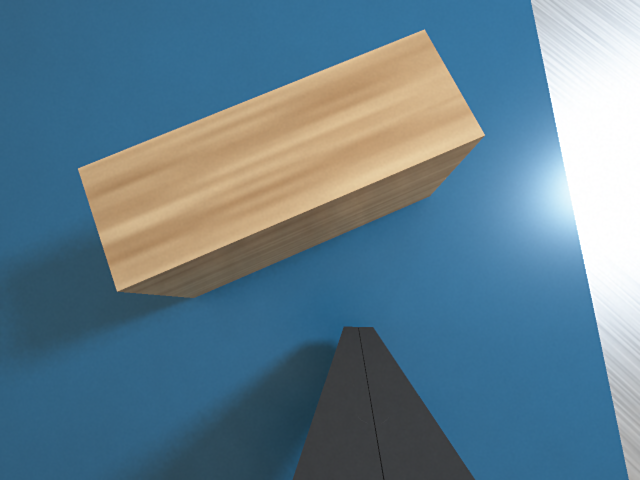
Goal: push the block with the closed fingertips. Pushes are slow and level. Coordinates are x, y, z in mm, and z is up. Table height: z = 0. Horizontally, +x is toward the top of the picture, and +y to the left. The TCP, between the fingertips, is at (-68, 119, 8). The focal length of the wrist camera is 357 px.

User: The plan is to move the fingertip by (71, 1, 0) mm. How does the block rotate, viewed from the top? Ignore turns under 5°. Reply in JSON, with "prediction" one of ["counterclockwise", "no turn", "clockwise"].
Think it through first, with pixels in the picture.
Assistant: The push goes from (357, 342) to (351, 146).
In the picture, it goes mostly up.
The center of mass is at (290, 185). Projected to the push's height, it's at (295, 200).
The push's line passes right of the center of mass.
Pushing up, right of the center of mass, turns it counterclockwise.
Answer: {"prediction": "counterclockwise"}
